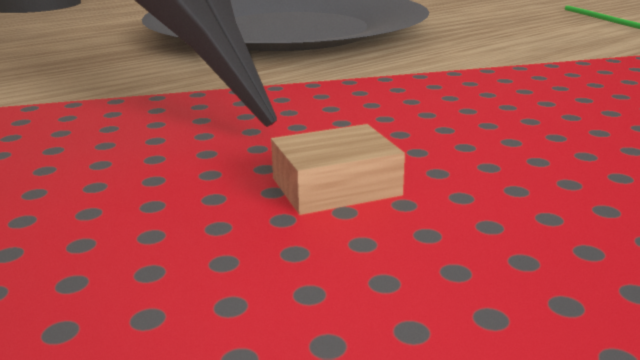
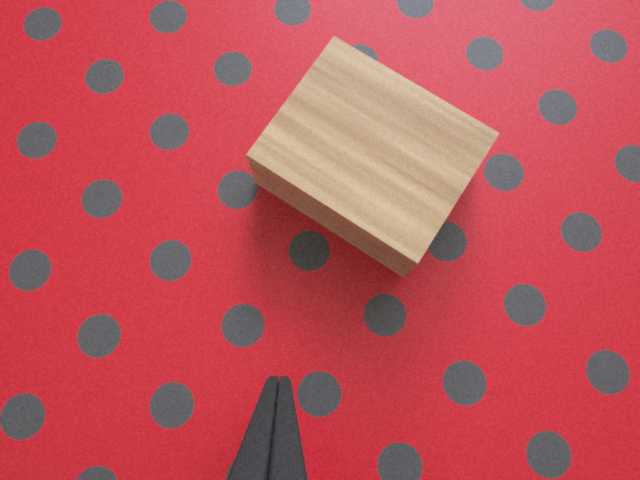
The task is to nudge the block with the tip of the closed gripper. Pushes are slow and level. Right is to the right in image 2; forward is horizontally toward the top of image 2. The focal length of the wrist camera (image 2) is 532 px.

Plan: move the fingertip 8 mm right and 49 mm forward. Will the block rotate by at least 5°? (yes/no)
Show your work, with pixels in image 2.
The push goes from (279, 384) to (320, 150).
In image 2, it goes mostly up.
The center of mass is at (369, 159).
The push's line passes left of the center of mass.
Pushing up, left of the center of mass, turns it clockwise.
Answer: yes

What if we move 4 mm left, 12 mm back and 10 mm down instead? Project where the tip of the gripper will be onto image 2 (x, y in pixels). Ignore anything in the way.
(263, 442)

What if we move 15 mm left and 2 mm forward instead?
(203, 374)
